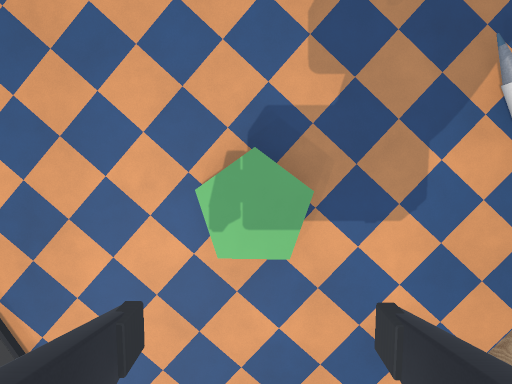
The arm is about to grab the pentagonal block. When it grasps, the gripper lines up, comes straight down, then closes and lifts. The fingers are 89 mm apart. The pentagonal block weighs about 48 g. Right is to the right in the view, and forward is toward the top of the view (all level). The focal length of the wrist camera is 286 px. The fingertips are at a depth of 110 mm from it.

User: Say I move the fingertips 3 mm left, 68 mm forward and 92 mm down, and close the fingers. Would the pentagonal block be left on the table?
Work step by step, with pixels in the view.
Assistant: Open fingertips: (190, 156) and (320, 156)
Their height above the table: 6 mm
Way in: clear.
The fingers overlap it by 7 mm from their tips.
They meet a corner or a slope.
That's too steep for friction to hold.
Answer: Yes

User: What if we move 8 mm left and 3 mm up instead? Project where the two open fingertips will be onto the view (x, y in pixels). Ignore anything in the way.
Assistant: (120, 328) and (357, 330)
